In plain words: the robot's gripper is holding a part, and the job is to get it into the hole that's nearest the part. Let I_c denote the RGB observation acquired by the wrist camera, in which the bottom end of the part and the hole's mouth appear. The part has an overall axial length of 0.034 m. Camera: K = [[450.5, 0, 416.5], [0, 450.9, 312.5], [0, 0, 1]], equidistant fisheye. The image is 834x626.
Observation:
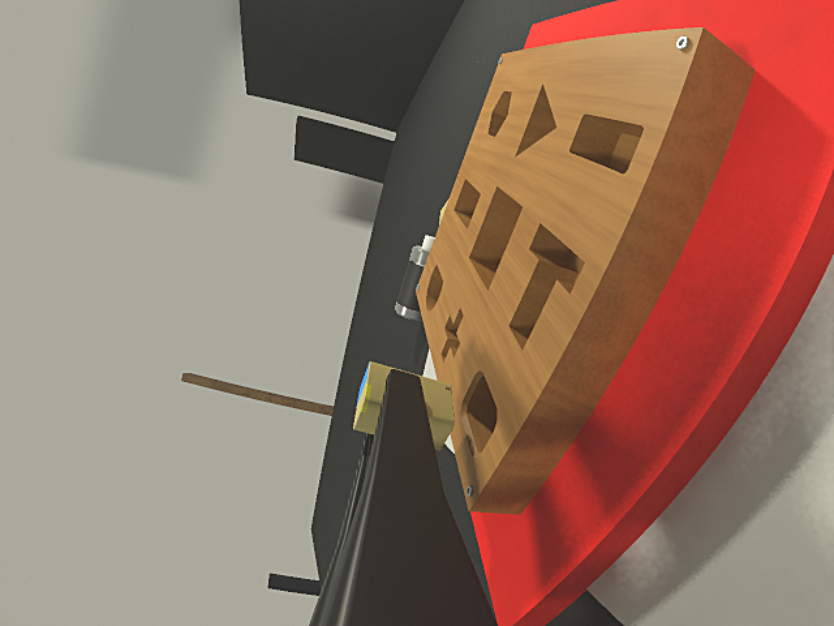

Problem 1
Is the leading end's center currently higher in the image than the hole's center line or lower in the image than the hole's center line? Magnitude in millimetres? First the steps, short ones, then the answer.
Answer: Leading end at (445, 416), hole at (477, 413)
Gap along the axis ≈ 11.1 mm
Pushed straight in, it lands at (470, 421)
Its miss has a component of 9.0 px down in the image
Scale that way ≈ 2.54 px/mm
Offset = 9.0 / 2.54 = 3.5 mm
Answer: 3.5 mm lower

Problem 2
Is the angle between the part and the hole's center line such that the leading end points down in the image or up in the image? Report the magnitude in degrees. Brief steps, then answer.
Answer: Leading end at (445, 416)
30 mm back along its center line: (370, 397)
If it were straight, that would be at (370, 403)
The difference has a component of 6.1 px up in the image
At about 2.66 px/mm, that's 6.1 / 2.66 = 2.3 mm
Its rear end leans asin(2.3 / 30) = 4° that way, so its leading end points down in the image
Answer: 4° down

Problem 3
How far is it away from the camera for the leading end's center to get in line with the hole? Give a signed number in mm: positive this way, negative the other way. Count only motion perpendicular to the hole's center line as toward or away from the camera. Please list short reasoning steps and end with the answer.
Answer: Leading end at (445, 416), hole at (477, 413)
Gap along the axis ≈ 11.1 mm
Pushed straight in, it lands at (470, 421)
Its miss has a component of 5.0 px away from the camera
Scale that way ≈ 1.02 px/mm
Offset = 5.0 / 1.02 = 4.9 mm
Answer: -4.9

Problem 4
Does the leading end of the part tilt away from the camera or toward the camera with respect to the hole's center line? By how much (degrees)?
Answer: 4° toward

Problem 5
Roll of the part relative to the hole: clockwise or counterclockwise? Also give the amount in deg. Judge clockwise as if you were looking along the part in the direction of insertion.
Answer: 3° clockwise

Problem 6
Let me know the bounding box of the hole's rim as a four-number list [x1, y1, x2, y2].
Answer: [460, 370, 497, 458]

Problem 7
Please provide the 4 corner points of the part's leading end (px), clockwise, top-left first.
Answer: (451, 381), (455, 425), (438, 454), (436, 409)

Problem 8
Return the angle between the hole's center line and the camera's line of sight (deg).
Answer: 66

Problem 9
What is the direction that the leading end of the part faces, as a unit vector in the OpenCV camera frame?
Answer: [0.94, 0.29, 0.16]

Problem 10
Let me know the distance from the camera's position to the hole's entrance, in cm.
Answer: 17.6 cm

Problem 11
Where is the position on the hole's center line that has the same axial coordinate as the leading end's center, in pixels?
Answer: (451, 408)
